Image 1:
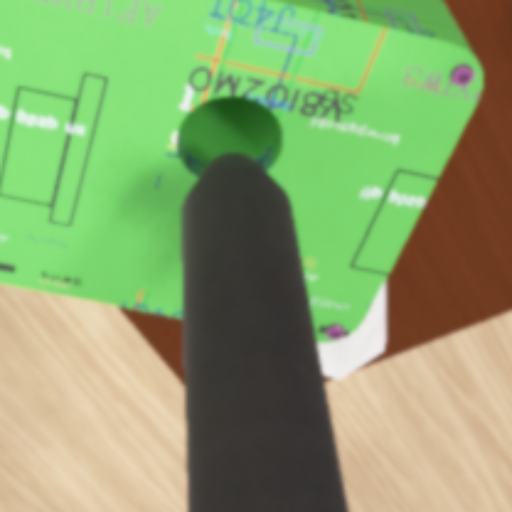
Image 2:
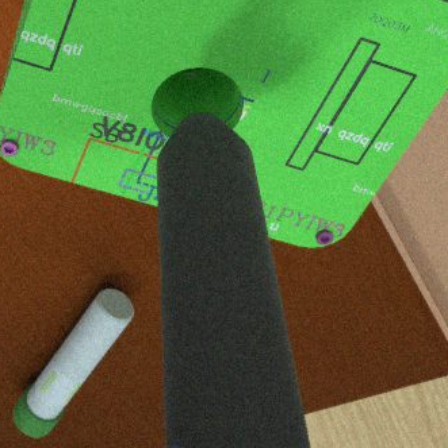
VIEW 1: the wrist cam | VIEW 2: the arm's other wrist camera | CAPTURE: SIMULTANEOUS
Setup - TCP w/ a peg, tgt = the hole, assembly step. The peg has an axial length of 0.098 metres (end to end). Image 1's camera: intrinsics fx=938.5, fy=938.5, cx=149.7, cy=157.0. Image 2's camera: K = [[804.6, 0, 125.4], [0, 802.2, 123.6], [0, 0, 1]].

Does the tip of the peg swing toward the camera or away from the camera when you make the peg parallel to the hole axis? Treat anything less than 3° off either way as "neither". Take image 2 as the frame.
neither
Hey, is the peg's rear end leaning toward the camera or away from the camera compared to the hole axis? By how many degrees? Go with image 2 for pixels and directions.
0°
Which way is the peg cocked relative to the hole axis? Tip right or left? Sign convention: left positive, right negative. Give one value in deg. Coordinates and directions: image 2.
0
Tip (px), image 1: (232, 176)
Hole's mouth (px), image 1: (229, 141)
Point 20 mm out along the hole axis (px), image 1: (235, 201)
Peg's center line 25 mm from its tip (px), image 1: (241, 261)
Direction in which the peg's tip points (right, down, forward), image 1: [0.01, -0.56, 0.83]
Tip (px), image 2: (201, 132)
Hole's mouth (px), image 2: (197, 107)
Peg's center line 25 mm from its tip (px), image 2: (209, 205)
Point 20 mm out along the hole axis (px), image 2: (203, 158)
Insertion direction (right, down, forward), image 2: [0.01, -0.56, 0.83]
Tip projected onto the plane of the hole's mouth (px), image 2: (197, 105)
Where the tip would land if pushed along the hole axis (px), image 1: (229, 144)
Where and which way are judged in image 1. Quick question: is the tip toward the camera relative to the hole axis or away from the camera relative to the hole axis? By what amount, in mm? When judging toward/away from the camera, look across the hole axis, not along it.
Away, 0.6 mm
